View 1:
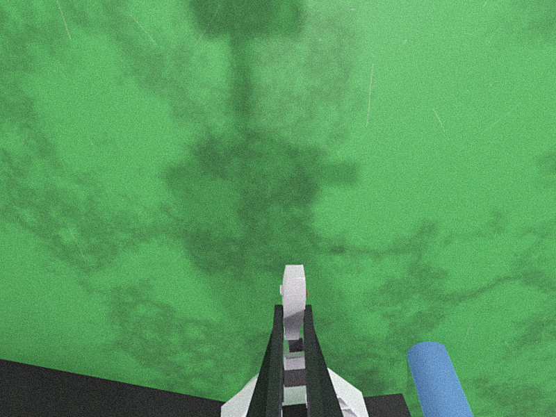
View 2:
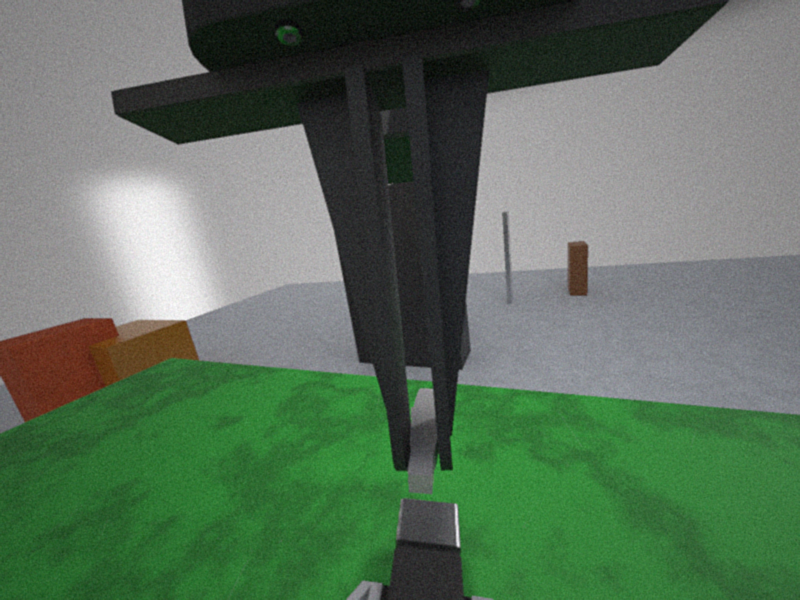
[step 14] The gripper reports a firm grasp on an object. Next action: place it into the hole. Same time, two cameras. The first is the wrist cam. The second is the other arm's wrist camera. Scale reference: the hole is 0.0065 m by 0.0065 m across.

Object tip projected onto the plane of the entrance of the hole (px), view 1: [291, 346]

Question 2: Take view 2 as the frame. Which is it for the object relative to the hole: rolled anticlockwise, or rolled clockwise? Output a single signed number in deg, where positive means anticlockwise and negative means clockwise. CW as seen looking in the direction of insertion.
-3

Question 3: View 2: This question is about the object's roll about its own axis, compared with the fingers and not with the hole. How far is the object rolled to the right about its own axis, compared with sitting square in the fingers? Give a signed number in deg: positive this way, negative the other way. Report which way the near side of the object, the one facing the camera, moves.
4
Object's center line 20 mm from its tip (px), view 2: [426, 427]
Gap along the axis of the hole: 8 mm
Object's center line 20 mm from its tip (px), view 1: [293, 301]

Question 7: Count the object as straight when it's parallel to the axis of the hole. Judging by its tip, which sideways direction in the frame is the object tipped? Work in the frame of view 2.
Left
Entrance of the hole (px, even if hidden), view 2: [428, 520]
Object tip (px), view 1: [291, 334]
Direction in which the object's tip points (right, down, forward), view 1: [-0.02, 0.83, 0.56]
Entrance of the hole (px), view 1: [296, 345]
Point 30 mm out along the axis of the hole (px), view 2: [431, 425]
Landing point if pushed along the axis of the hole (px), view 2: [417, 518]
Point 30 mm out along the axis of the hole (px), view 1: [297, 297]
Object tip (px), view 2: [420, 484]
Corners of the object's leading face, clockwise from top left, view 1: [284, 328], [297, 327], [298, 339], [284, 340]

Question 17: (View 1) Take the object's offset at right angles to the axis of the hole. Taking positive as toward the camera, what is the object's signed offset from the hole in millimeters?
+1 mm
